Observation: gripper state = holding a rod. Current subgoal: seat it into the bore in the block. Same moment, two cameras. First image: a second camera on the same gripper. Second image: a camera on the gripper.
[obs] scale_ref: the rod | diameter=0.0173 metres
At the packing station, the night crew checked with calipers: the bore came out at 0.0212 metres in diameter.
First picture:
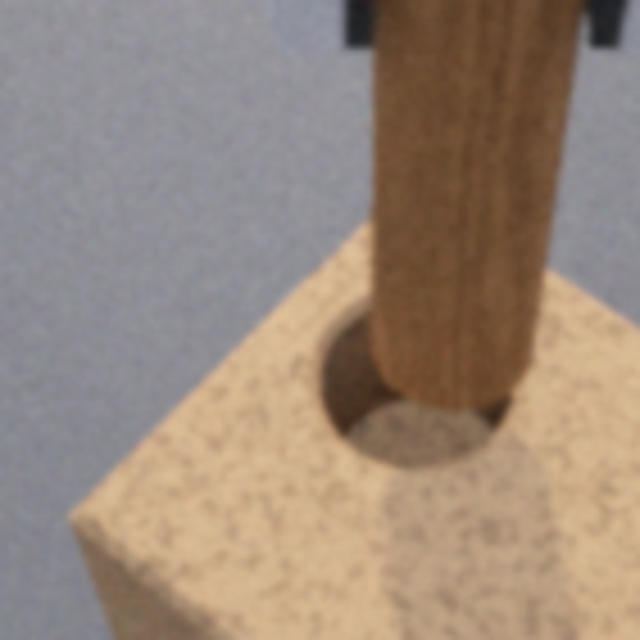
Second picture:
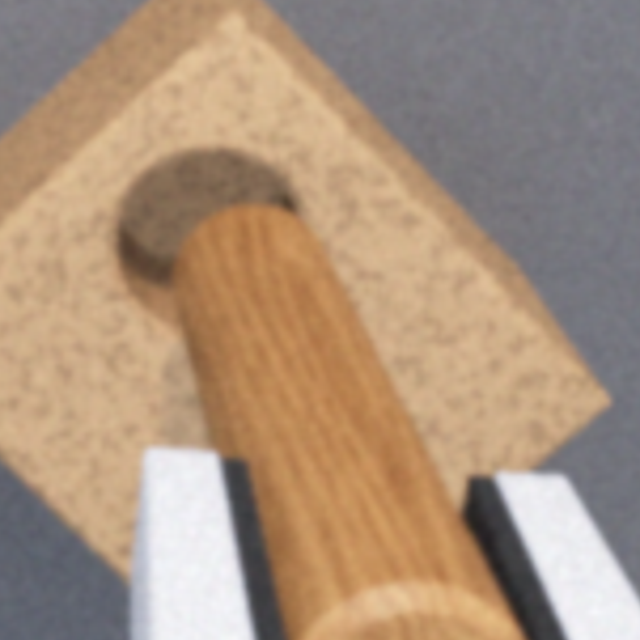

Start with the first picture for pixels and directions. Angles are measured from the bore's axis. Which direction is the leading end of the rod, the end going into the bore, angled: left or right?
left
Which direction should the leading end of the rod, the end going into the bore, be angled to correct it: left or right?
right
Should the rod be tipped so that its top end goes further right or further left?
left
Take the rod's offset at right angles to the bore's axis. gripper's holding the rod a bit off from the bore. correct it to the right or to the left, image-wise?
to the left
